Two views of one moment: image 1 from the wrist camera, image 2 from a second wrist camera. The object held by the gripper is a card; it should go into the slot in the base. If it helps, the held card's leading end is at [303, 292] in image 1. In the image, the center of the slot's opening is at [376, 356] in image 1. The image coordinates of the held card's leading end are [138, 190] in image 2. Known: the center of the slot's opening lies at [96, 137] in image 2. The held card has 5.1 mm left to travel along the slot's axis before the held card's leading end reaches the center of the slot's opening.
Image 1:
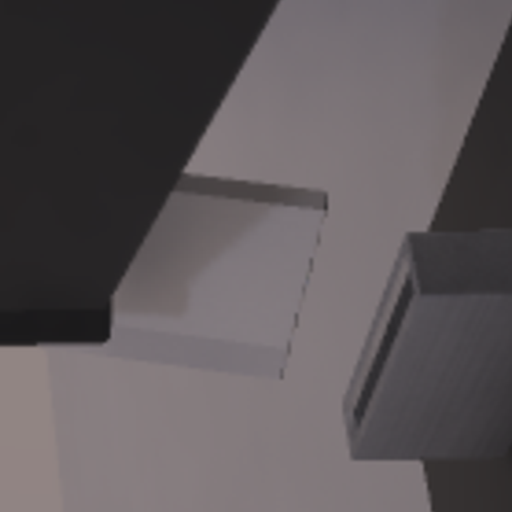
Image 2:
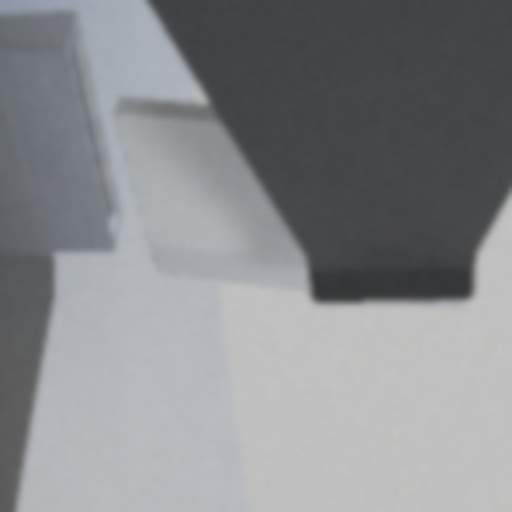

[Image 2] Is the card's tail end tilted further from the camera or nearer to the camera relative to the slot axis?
Nearer
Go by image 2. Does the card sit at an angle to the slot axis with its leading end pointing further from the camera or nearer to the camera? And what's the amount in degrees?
Further, 8 deg
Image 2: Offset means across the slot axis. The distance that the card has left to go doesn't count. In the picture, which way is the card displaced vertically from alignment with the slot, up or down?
Down
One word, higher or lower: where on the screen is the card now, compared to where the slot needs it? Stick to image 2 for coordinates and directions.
lower
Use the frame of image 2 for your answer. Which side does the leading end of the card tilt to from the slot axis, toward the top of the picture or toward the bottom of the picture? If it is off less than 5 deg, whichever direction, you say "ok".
Up
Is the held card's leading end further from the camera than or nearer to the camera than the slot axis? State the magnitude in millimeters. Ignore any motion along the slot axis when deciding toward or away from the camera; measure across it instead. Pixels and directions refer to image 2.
Nearer, 4.6 mm
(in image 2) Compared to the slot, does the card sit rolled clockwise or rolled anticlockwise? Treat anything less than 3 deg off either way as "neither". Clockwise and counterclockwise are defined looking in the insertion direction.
Anticlockwise
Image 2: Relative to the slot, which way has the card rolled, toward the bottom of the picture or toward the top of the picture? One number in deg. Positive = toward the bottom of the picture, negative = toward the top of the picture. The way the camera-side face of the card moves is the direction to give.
5
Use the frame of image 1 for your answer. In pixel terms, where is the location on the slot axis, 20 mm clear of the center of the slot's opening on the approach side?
[137, 362]
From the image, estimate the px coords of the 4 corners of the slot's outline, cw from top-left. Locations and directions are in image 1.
[405, 262], [411, 290], [352, 436], [348, 412]
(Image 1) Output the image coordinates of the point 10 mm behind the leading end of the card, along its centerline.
[188, 277]
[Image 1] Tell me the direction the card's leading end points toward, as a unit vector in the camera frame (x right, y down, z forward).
[0.99, 0.13, -0.08]
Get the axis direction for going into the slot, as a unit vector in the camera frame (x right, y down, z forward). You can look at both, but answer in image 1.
[1.00, -0.02, 0.02]
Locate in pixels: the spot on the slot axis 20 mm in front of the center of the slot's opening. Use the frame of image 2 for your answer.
[293, 131]
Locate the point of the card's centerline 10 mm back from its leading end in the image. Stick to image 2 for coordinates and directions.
[237, 201]
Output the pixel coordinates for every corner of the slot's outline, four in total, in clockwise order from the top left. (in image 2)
[77, 33], [116, 213], [113, 230], [72, 50]
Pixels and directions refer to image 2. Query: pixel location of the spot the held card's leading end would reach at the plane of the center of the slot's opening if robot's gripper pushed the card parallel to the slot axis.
[87, 192]
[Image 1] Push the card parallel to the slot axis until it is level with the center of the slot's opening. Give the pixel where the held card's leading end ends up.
[362, 291]
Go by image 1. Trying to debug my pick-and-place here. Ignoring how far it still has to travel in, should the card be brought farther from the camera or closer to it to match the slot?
Closer
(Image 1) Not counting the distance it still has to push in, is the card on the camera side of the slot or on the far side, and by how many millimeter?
On the far side, 4.3 mm.
